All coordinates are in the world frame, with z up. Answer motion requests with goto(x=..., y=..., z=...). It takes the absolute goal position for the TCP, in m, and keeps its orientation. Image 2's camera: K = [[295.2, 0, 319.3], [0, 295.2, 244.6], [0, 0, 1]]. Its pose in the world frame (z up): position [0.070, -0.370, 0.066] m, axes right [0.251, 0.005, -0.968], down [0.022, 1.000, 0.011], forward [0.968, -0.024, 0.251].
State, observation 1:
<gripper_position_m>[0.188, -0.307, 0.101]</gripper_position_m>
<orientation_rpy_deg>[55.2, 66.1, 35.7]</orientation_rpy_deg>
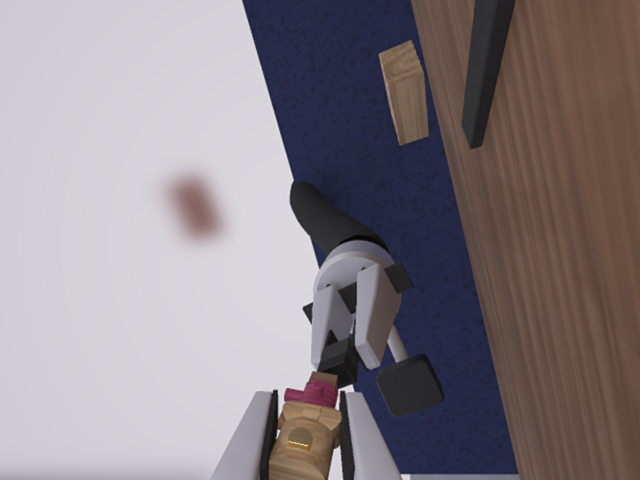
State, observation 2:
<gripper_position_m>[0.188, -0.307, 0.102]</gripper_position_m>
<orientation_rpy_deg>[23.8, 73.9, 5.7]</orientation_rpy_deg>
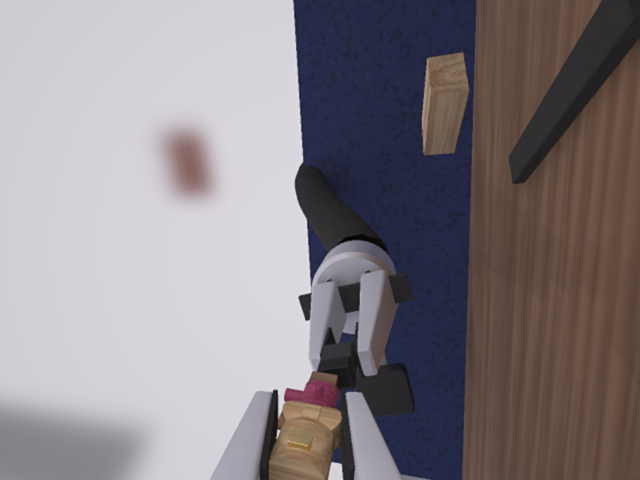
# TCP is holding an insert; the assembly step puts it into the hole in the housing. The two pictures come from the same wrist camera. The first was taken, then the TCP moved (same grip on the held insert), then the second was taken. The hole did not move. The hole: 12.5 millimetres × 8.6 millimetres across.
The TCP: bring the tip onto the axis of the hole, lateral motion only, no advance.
goto(x=0.189, y=-0.305, z=0.097)
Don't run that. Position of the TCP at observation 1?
[0.188, -0.307, 0.101]
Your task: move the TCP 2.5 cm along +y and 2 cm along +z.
goto(x=0.188, y=-0.282, z=0.122)
